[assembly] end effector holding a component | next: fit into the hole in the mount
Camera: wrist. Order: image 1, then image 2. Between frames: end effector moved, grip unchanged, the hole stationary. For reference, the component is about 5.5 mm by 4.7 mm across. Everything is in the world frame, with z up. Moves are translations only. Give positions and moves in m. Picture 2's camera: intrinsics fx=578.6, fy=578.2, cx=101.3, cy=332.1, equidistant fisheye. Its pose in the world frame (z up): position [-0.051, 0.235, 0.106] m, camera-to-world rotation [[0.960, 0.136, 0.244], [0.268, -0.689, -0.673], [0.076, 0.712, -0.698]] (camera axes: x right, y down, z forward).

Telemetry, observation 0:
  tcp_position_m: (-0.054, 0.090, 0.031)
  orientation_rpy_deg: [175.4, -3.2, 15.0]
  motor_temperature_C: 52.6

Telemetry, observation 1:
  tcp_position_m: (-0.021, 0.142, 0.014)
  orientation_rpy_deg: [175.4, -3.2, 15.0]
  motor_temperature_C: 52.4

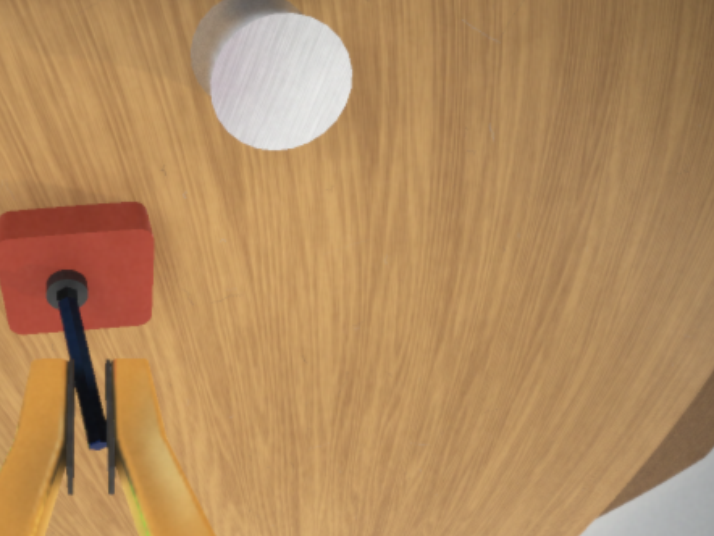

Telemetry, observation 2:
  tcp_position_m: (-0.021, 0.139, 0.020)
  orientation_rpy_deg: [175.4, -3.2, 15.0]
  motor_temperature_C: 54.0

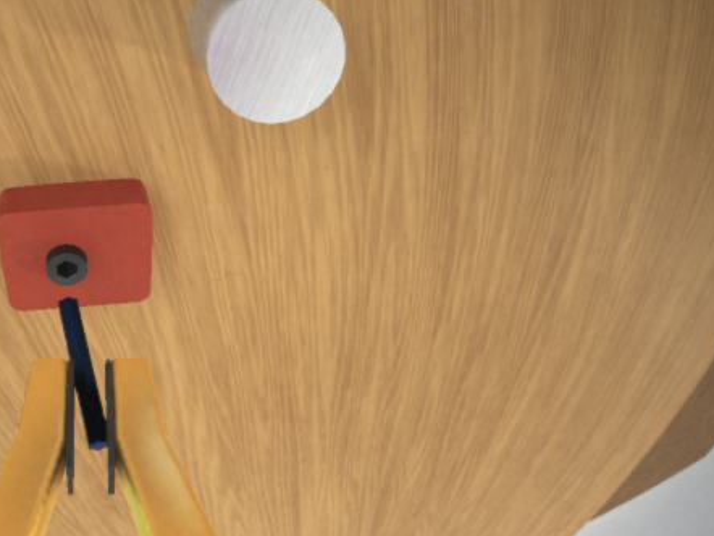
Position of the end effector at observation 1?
(-0.021, 0.142, 0.014)
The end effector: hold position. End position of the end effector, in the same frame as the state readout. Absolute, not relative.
(-0.021, 0.139, 0.020)
